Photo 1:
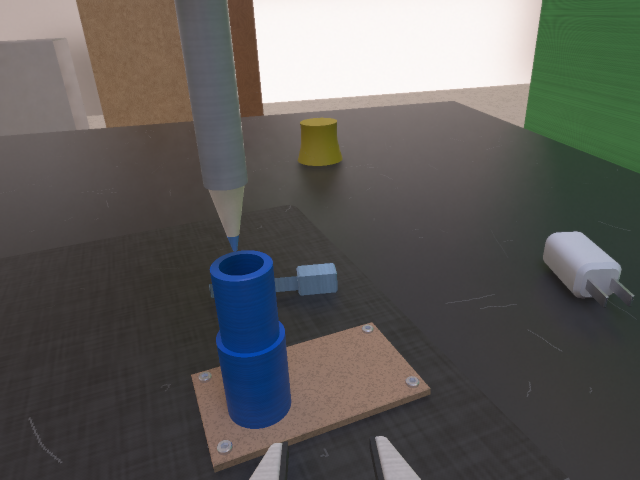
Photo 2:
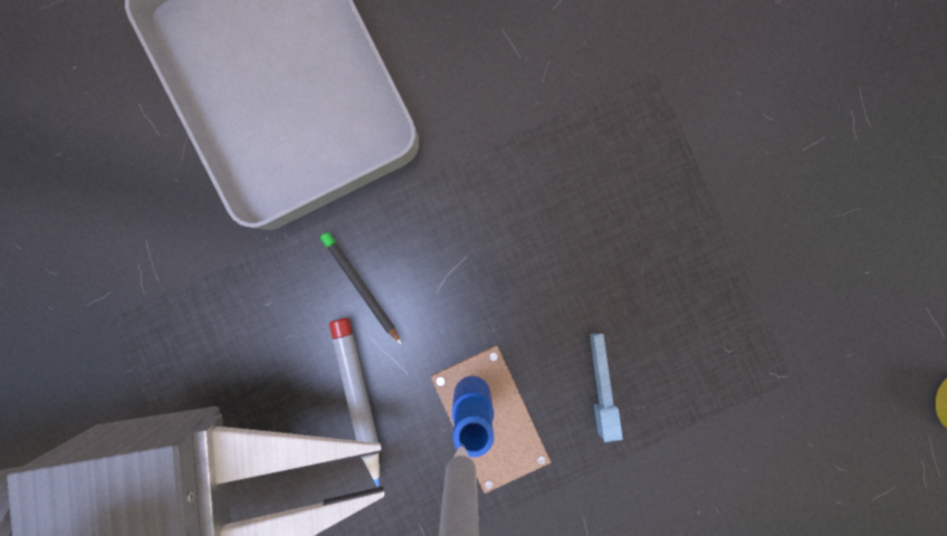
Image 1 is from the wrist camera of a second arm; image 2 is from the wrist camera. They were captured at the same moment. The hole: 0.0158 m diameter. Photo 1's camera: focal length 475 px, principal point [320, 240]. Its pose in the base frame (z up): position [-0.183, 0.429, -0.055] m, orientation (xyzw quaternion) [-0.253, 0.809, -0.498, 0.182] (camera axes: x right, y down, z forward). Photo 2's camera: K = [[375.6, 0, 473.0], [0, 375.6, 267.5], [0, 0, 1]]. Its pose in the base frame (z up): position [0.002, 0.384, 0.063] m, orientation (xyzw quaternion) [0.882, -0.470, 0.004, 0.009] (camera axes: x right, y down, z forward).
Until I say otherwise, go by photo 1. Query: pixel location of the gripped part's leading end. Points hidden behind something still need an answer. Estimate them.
[235, 250]
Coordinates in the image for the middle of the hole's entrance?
[241, 264]
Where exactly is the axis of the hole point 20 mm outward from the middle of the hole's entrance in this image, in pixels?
[234, 211]
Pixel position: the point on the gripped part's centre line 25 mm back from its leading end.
[225, 178]
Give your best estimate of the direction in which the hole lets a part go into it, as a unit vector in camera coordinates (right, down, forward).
[0.04, 0.90, 0.44]
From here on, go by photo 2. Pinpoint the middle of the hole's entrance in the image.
[473, 437]
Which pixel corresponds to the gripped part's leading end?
[461, 445]
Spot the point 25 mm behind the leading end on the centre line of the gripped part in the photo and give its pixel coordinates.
[460, 472]
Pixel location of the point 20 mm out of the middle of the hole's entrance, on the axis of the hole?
[474, 456]
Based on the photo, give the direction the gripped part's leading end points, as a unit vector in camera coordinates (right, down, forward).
[-0.02, -0.01, 1.00]
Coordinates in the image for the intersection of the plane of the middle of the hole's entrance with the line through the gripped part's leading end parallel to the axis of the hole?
[462, 437]
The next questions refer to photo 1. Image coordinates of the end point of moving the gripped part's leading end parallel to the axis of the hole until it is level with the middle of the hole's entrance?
[238, 272]
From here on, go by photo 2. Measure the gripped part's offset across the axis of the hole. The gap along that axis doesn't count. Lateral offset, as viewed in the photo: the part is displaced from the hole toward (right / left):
Left
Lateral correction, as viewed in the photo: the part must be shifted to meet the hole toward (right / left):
Right
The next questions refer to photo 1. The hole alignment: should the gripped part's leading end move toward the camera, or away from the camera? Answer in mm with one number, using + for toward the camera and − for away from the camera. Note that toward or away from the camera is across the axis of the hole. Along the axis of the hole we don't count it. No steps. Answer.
-6
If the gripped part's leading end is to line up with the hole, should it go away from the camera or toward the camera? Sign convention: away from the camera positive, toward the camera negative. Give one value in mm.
6
